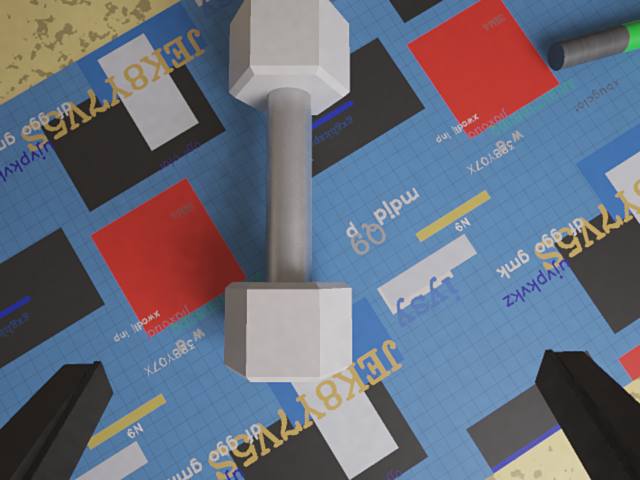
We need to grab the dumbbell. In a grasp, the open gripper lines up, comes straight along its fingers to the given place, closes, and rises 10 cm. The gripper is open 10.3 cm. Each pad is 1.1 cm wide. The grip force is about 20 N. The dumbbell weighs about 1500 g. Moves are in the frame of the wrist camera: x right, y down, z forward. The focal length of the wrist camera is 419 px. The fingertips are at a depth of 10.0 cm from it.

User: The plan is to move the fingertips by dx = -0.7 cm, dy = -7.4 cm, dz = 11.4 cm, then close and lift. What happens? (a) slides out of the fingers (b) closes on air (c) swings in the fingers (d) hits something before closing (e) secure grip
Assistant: a

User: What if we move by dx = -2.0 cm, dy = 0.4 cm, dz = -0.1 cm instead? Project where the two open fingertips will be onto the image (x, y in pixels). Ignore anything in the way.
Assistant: [21, 393] and [454, 382]

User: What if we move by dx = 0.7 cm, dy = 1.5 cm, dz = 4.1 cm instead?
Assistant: [191, 380] and [496, 372]

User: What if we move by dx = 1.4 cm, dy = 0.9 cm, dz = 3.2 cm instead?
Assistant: [205, 371] and [532, 363]

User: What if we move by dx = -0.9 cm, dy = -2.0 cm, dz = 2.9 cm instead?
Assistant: [127, 279] and [462, 271]
